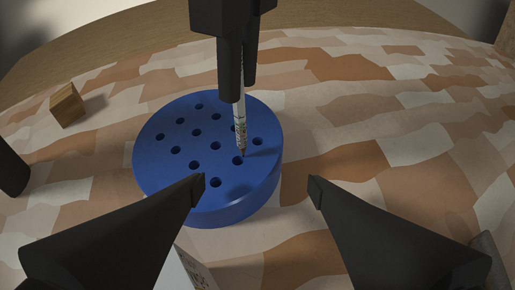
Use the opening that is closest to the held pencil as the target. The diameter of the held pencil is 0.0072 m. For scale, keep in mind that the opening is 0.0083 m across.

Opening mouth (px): (237, 160)
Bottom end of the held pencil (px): (243, 157)
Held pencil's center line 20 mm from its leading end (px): (241, 137)
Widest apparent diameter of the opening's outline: 12 px
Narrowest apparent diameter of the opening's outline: 10 px
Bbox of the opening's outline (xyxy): [231, 155, 243, 165]
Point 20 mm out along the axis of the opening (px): (234, 142)
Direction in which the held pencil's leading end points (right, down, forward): [0.01, 0.66, 0.75]
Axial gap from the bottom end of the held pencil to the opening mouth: 0.02 cm
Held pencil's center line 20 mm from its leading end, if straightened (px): (240, 138)
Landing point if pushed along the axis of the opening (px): (243, 157)
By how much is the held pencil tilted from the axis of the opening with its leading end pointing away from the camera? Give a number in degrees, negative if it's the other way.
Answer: -3
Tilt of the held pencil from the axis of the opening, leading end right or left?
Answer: Left
